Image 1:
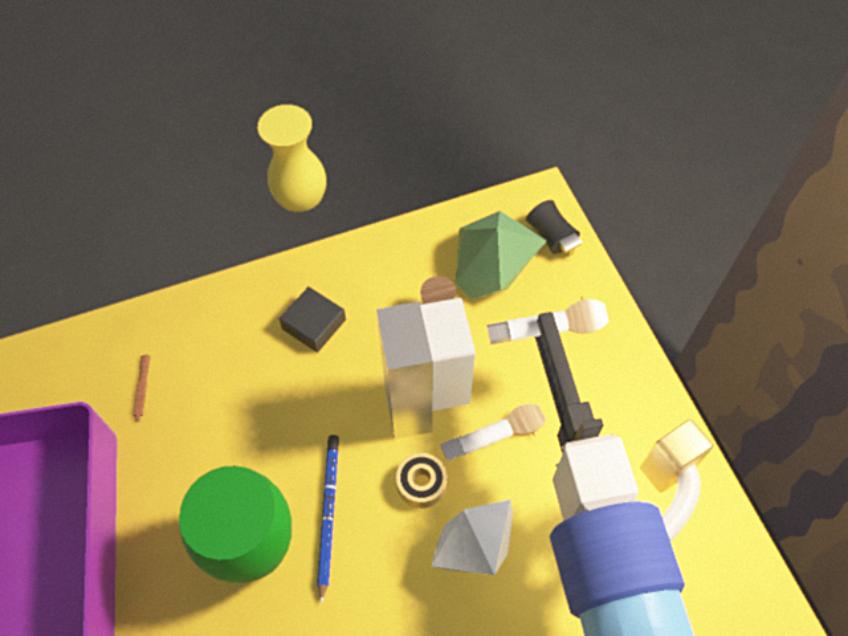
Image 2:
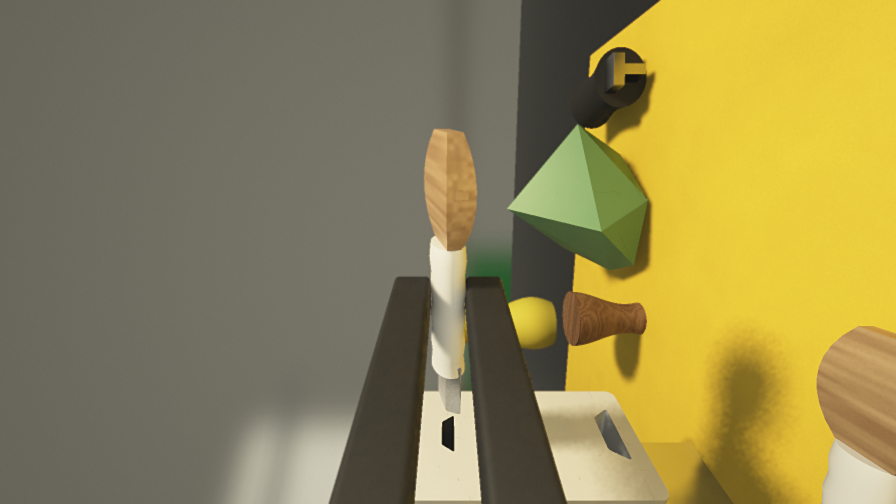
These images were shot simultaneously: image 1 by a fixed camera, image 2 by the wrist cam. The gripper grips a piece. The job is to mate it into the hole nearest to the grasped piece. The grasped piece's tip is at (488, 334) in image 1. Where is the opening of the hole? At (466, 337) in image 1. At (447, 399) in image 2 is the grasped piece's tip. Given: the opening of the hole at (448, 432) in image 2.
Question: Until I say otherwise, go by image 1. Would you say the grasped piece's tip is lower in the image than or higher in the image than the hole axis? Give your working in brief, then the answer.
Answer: Tip at (488, 334), hole at (466, 337)
Gap along the axis ≈ 16.2 mm
Pushed straight in, it lands at (466, 338)
Its miss has a component of 1.4 px toward the bottom of the picture
Scale that way ≈ 1.41 px/mm
Offset = 1.4 / 1.41 = 1.0 mm
Answer: Lower

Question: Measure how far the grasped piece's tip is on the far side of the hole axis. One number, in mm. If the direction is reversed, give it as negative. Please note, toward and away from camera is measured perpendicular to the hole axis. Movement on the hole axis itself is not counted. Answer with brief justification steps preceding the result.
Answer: Image 1: tip at (488, 334), hole at (466, 337)
Image 2: tip at (447, 399), hole at (448, 432)
Let g be the gap along the axis, d the offset away from image 1's camera, and s the offset downward in image 1
s ≈ 1.0 mm
In image 1 it looks 16.1 mm out along the axis: 0.99 g - 0.13 d = 16.1
In image 2 it looks 0.0 mm across the axis (right is positive): 0.89 d + 0.45 s = 0.0
Solving: g = 16.2 mm, d = -0.5 mm
Answer: -0.5

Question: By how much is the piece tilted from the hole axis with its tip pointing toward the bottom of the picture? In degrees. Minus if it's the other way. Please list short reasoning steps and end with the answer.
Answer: Tip at (488, 334)
50 mm back along its center line: (556, 322)
If it were straight, that would be at (556, 322)
The difference has a component of 0.0 px toward the bottom of the picture
At about 1.4 px/mm, that's 0.0 / 1.4 = 0.0 mm
Its back end leans asin(0.0 / 50) = 0° that way
Answer: 0

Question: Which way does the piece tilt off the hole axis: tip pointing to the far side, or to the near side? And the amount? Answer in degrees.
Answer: 0 degrees

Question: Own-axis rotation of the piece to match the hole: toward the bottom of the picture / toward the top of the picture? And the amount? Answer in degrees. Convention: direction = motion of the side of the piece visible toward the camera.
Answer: Up, 16 degrees

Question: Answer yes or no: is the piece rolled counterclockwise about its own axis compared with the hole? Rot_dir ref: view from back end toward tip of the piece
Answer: Yes

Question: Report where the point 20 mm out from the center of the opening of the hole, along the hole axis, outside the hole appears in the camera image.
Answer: (493, 332)

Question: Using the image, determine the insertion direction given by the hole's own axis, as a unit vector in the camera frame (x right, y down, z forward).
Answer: [-0.98, 0.17, -0.09]

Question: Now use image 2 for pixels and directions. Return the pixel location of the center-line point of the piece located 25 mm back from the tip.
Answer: (447, 336)

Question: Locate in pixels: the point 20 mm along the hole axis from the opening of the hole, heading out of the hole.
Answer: (448, 388)

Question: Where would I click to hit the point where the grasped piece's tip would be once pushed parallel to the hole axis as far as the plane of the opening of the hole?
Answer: (447, 435)
